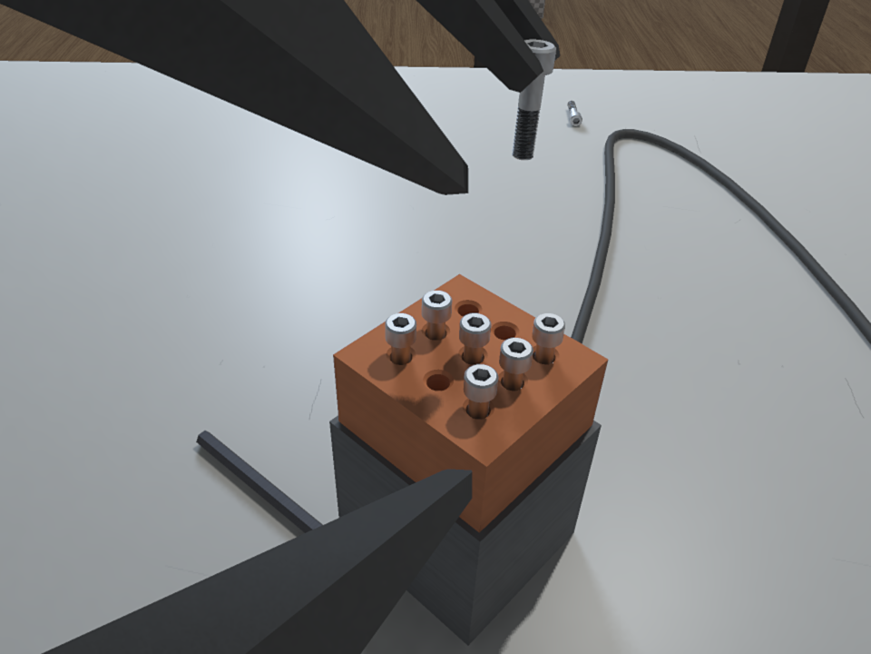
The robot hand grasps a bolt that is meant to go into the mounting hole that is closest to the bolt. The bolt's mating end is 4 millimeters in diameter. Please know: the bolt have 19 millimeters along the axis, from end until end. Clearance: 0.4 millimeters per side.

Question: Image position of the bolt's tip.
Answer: [522, 156]
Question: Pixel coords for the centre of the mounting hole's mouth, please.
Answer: [505, 330]
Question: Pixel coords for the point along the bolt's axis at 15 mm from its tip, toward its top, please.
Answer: [533, 71]
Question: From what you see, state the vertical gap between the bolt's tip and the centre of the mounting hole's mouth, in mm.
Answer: 40.0 mm
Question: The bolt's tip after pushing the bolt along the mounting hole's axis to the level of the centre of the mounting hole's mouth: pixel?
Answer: [503, 326]
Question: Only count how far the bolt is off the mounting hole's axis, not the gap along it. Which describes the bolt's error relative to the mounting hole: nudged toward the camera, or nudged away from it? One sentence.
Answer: It's nudged away from the camera.
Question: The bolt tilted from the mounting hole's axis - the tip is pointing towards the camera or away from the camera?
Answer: Towards
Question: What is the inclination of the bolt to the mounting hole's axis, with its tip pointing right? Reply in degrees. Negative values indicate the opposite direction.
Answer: -1.1
